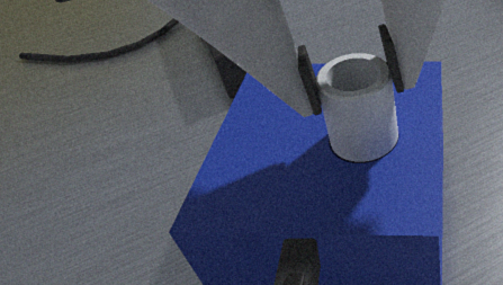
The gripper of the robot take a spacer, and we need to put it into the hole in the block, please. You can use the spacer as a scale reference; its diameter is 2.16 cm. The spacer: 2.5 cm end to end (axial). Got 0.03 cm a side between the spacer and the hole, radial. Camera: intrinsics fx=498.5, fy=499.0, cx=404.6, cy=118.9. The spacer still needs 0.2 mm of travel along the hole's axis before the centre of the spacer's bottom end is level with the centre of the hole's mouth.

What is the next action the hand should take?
It's lined up and straight, so push it straight in.
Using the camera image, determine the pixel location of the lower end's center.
(364, 136)
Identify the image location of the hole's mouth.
(363, 137)
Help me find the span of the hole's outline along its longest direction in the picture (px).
70 px
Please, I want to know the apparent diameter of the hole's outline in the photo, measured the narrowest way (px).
48 px
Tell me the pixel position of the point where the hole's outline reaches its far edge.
(359, 115)
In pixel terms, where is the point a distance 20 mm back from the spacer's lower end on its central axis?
(355, 87)
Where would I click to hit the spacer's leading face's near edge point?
(368, 160)
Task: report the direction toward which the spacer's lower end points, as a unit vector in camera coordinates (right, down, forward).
[0.07, 0.74, 0.67]
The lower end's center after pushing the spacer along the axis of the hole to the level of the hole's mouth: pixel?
(364, 137)
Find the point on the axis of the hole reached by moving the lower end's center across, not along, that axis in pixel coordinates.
(363, 137)
